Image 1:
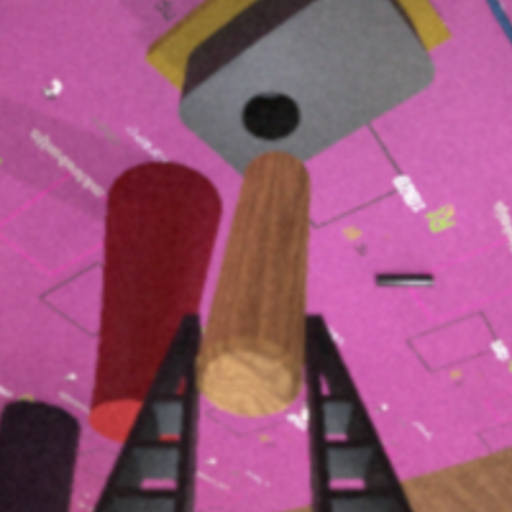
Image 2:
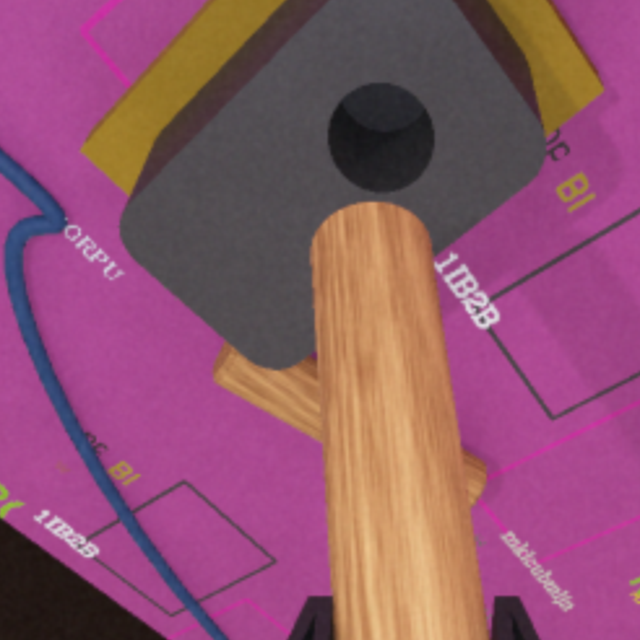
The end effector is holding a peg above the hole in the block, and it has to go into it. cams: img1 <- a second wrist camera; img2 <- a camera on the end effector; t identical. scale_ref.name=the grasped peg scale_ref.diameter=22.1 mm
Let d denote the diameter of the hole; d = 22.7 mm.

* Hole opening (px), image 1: (271, 116)
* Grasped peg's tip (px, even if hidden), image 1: (277, 179)
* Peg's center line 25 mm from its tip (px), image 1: (272, 215)
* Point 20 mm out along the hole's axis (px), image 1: (272, 146)
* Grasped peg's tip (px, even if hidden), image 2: (370, 245)
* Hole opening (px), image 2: (381, 140)
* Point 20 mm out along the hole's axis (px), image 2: (378, 181)
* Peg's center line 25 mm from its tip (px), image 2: (381, 346)
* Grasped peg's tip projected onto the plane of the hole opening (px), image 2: (376, 150)
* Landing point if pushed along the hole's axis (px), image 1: (274, 111)
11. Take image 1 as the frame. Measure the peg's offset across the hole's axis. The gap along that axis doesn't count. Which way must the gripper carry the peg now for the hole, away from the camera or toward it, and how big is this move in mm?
Away from the camera, 2 mm.
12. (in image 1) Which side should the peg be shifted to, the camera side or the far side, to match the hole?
The far side, 2 mm.
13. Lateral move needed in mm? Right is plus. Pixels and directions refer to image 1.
-1 mm
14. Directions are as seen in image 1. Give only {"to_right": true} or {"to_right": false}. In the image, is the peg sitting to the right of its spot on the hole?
{"to_right": true}
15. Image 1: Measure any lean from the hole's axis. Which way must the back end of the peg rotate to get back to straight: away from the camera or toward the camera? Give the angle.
Away from the camera, 14°
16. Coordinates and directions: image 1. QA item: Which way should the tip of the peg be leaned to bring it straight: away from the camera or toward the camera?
The tip should be leaned 14° toward the camera.
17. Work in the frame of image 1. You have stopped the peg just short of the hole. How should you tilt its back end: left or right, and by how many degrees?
Right, 5°
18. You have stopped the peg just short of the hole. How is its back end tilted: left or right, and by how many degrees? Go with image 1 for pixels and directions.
Left, 5°
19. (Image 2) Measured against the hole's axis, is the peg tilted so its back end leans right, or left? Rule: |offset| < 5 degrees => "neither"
Right
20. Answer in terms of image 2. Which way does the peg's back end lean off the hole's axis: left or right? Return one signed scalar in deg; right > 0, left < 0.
7
